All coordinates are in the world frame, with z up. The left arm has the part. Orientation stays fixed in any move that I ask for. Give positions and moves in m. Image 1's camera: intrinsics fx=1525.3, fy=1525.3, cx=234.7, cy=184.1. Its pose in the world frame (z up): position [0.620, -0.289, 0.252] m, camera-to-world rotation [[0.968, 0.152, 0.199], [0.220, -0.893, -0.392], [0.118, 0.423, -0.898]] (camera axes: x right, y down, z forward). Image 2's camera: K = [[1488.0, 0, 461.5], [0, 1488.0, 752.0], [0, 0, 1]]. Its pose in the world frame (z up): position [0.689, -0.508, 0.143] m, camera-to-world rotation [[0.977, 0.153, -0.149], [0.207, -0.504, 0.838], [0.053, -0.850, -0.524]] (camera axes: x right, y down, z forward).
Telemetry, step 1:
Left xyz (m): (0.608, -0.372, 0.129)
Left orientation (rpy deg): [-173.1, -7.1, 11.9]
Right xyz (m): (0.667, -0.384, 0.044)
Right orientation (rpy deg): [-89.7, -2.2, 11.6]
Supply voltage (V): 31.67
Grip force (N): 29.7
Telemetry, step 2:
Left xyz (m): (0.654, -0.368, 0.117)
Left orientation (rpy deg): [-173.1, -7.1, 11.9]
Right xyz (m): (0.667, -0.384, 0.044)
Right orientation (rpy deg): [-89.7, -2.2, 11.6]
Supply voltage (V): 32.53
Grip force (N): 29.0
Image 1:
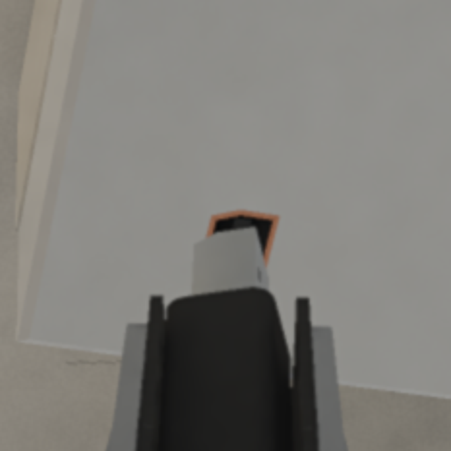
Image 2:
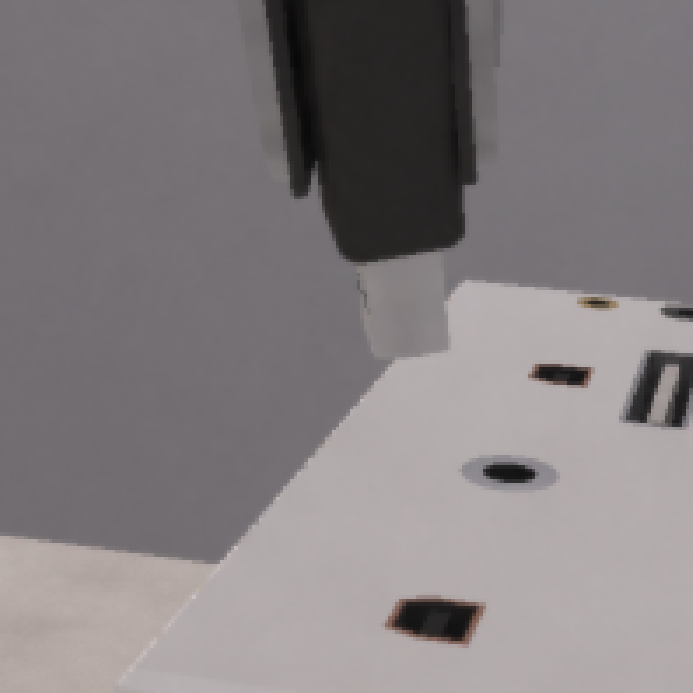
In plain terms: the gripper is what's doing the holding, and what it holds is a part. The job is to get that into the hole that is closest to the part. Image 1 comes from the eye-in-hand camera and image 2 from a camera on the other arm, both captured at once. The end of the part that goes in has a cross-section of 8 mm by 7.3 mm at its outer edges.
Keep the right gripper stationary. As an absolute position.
(0.667, -0.384, 0.044)

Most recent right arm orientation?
[-89.7, -2.2, 11.6]

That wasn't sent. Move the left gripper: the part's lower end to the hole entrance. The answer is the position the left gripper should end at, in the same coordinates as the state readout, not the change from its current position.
(0.660, -0.378, 0.092)
